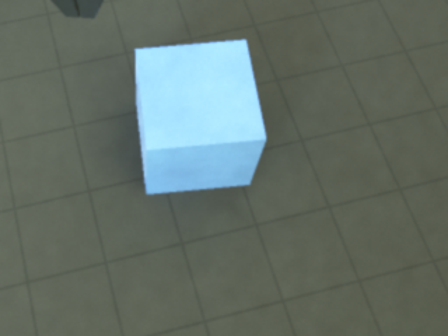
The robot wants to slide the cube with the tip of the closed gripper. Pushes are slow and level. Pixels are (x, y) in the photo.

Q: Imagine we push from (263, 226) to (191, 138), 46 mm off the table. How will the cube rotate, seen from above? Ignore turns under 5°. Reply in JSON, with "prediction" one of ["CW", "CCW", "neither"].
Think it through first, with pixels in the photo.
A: In the photo, it goes mostly up.
The center of mass is at (194, 119). Projected to the push's height, it's at (196, 106).
The push's line passes left of the center of mass.
Pushing up, left of the center of mass, turns it clockwise.
Answer: {"prediction": "CW"}
